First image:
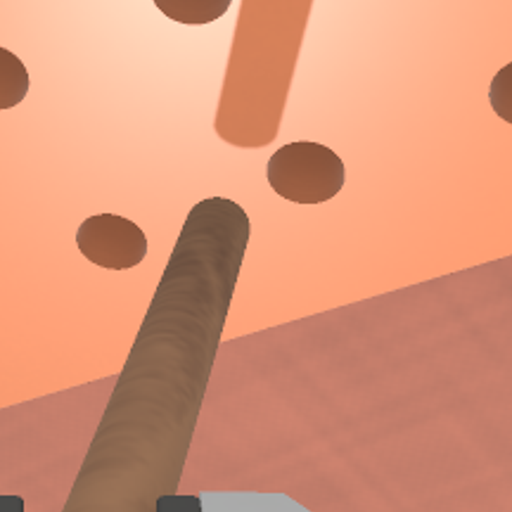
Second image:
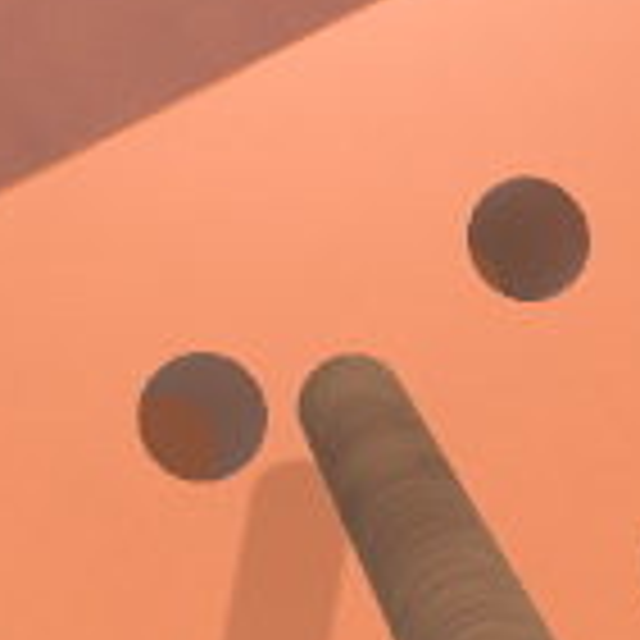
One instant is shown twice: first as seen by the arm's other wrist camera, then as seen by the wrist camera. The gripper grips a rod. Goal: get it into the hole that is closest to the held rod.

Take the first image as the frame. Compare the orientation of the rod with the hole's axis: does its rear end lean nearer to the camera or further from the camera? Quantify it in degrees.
Nearer, 20 degrees
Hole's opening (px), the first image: [305, 173]
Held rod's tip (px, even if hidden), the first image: [218, 226]
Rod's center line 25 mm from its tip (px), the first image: [180, 332]
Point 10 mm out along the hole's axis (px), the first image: [295, 240]
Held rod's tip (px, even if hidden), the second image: [350, 403]
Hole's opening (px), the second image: [202, 417]
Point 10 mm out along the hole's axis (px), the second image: [222, 400]
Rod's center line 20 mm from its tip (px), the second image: [406, 513]
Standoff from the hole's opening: 8.9 mm
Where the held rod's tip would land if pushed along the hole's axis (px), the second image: [325, 417]
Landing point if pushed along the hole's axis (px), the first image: [230, 167]
